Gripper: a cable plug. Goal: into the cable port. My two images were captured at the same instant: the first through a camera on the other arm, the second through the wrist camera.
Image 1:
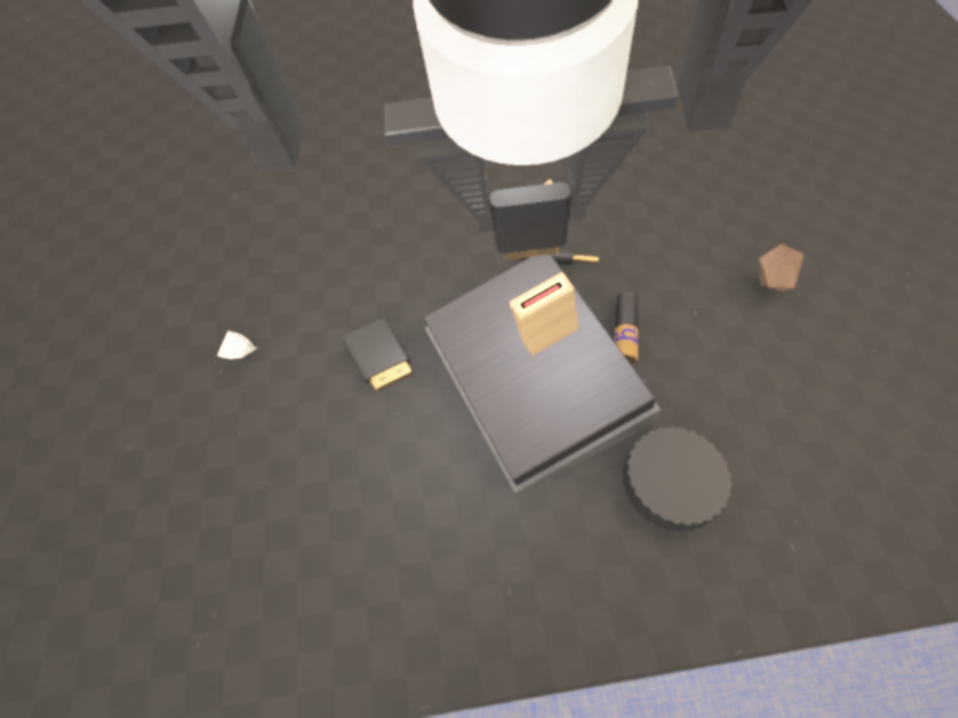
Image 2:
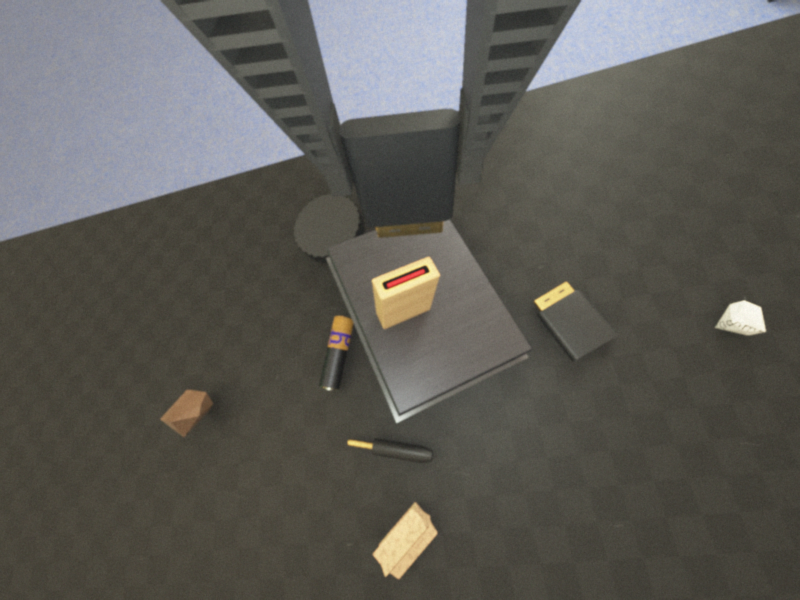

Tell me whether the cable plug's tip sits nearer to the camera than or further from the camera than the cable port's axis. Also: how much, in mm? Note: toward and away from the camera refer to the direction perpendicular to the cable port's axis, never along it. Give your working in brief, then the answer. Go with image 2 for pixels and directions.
Image 2: leading end at (410, 230), cable port at (406, 277)
Image 1: leading end at (531, 252), cable port at (541, 295)
Let g be the gap along the axis, d the offset away from image 2's camera, and s the offset to the right in image 2
s ≈ 0.0 mm
In image 2 it looks 17.8 mm out along the axis: 0.46 g + 0.89 d = 17.8
In image 1 it looks 20.2 mm out along the axis: 0.52 g - 0.84 d + 0.16 s = 20.2
Solving: g = 38.8 mm, d = 0.0 mm
Answer: 0.0 mm
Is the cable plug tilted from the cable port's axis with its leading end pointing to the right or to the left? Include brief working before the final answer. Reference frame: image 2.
Leading end at (410, 230)
30 mm back along its center line: (403, 166)
If it were straight, that would be at (414, 170)
The difference has a component of 12.0 px to the left
At about 3.38 px/mm, that's 12.0 / 3.38 = 3.6 mm
Its rear end leans asin(3.6 / 30) = 7° that way, so its leading end points to the right
Answer: Right
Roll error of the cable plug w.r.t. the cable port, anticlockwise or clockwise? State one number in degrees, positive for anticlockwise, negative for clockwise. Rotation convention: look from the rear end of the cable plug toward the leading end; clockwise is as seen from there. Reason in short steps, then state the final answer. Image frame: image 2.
Across its leading end, its midline runs from (377, 233) to (442, 228)
Matched to the cable port, that would run from (380, 243) to (439, 218)
So it's rolled about 23° clockwise
Answer: -23
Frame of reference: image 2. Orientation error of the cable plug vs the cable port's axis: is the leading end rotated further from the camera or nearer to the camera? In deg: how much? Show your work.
If it were straight, the cable plug would be seen about 36° from end-on
It's seen about 39° from end-on
Its rear end leans 39 - 36 = 3° further from the camera, so its leading end points nearer to the camera
Answer: Nearer, 3°
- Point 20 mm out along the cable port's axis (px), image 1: (536, 274)
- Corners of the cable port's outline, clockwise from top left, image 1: (518, 303), (559, 280), (564, 286), (522, 310)
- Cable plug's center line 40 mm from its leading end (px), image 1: (530, 199)
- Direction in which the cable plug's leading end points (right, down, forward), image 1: [0.09, 0.36, 0.93]
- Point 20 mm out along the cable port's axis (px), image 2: (407, 256)
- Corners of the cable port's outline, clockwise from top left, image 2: (380, 282), (426, 264), (431, 272), (385, 291)
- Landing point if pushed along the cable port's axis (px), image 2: (406, 277)
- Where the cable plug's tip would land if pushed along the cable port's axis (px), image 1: (541, 295)
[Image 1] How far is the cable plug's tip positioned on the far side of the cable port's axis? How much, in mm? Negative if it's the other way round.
0.1
